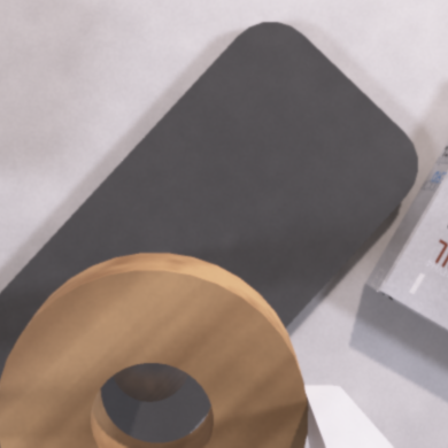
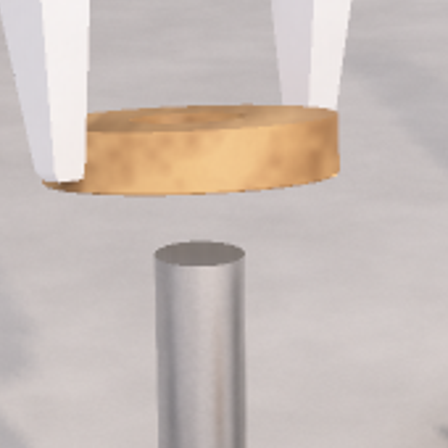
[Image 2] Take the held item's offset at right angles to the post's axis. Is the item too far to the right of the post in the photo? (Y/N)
N
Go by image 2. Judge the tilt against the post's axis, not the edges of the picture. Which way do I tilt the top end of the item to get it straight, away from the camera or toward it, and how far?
Toward the camera, 8 degrees
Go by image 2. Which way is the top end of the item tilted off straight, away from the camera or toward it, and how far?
Away from the camera, 8 degrees
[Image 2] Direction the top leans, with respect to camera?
Away from the camera.
